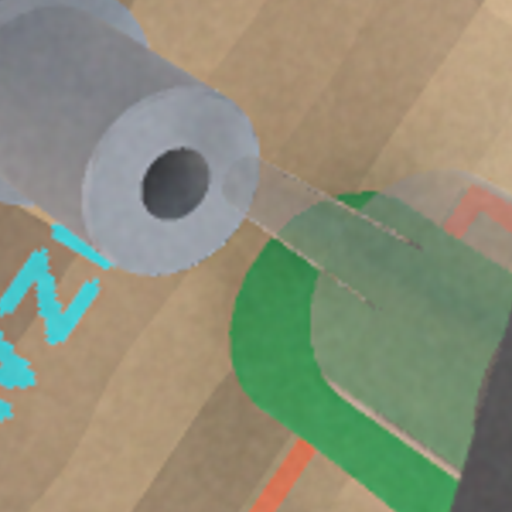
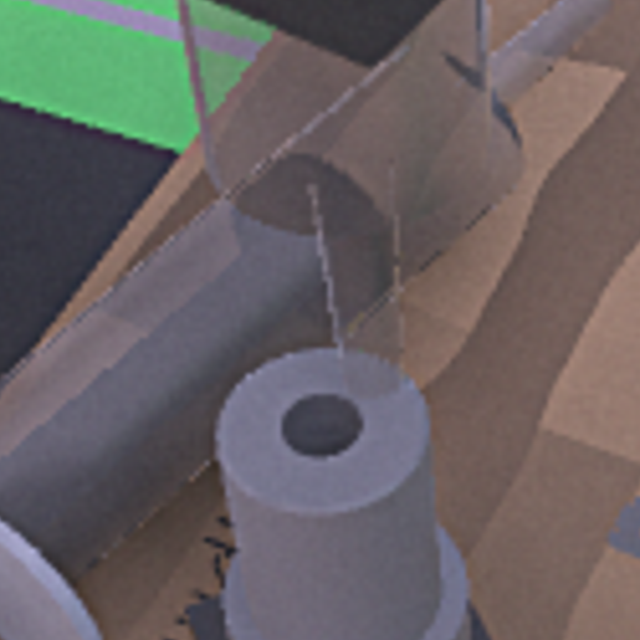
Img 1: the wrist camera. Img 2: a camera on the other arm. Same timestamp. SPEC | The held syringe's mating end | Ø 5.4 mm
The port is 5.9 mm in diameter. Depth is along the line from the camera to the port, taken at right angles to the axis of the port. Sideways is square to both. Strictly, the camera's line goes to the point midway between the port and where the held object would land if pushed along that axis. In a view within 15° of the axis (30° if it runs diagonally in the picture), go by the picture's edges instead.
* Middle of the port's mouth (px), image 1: [175, 184]
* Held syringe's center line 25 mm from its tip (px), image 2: [343, 107]
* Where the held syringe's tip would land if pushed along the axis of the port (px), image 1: [223, 167]
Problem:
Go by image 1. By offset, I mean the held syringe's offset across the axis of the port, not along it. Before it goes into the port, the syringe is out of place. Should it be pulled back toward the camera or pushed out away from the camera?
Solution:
Pulled back
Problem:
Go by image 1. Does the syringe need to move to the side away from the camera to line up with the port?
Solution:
No
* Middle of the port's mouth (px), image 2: [321, 425]
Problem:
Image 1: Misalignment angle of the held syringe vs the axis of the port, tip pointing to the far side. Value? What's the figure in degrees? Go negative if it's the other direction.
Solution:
1
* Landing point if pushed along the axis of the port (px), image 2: [376, 406]
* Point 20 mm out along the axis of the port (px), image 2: [294, 229]
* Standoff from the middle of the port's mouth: 3.4 mm
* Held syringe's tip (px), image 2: [373, 375]
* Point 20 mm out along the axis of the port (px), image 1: [320, 284]
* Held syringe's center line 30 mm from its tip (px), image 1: [483, 331]
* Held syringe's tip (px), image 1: [246, 182]
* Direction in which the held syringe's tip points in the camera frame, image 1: [-0.63, -0.35, 0.69]
